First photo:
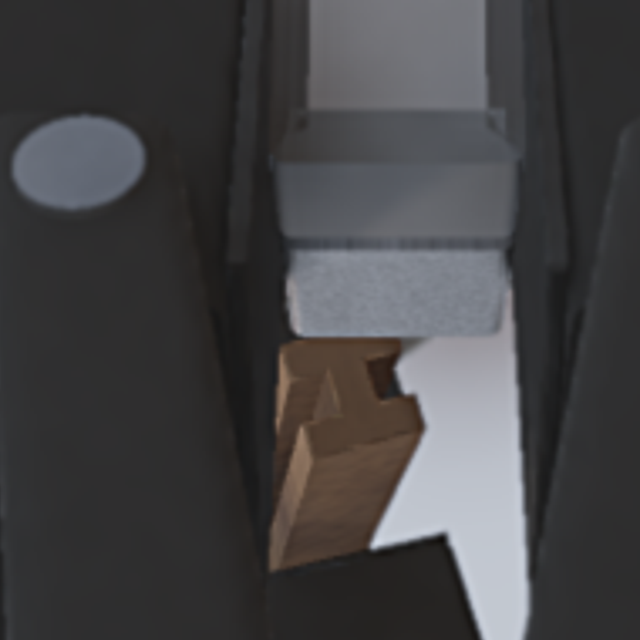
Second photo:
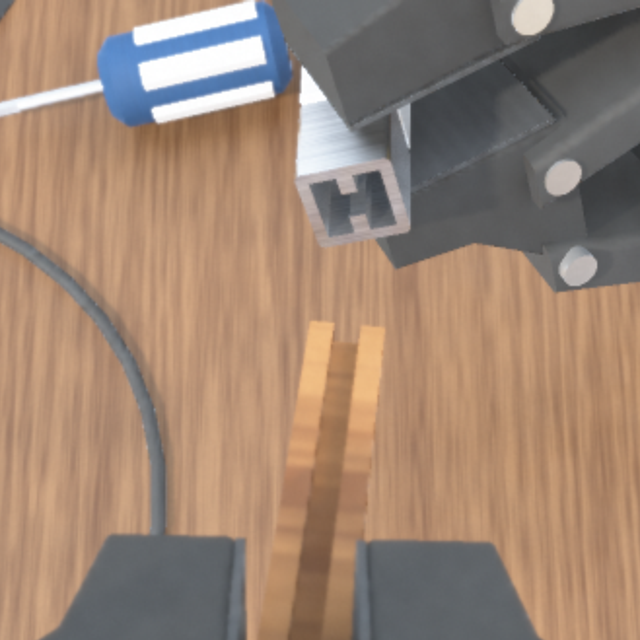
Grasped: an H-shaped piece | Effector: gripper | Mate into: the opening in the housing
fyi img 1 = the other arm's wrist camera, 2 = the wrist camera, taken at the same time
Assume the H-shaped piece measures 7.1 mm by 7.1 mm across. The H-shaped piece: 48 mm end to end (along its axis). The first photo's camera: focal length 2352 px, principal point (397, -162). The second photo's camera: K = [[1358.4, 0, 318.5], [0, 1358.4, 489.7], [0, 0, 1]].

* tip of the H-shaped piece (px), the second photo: (346, 350)
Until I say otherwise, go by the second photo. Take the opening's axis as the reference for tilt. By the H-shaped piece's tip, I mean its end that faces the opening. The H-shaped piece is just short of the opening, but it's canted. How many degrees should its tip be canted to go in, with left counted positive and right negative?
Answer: +4°
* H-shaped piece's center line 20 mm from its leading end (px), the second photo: (325, 506)
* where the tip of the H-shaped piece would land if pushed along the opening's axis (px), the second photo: (351, 185)
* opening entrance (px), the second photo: (353, 204)
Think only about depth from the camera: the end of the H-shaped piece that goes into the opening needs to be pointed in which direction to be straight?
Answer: Toward the camera
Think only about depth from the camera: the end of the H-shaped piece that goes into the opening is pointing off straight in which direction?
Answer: Away from the camera
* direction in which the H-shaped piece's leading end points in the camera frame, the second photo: [0.10, -0.74, 0.67]
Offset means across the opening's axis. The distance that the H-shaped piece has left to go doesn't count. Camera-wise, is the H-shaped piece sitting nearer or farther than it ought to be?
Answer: nearer
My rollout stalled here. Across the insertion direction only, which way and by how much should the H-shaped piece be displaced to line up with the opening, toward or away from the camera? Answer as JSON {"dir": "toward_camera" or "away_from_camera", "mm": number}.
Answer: {"dir": "away_from_camera", "mm": 2.6}
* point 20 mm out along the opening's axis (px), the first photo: (397, 357)
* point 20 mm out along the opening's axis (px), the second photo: (349, 340)
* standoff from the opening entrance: 23.9 mm
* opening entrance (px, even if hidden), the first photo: (397, 234)
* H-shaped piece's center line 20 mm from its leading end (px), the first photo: (326, 463)
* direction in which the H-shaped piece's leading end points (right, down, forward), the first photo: [0.10, -0.46, -0.88]
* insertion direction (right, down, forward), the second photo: [0.04, -0.80, 0.60]
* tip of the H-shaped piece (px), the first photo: (353, 386)
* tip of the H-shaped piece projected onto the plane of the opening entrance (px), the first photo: (345, 244)
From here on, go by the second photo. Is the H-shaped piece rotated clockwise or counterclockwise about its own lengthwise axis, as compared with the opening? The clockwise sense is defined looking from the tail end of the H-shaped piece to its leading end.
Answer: clockwise
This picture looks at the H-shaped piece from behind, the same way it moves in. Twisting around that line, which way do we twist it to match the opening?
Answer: Counterclockwise.
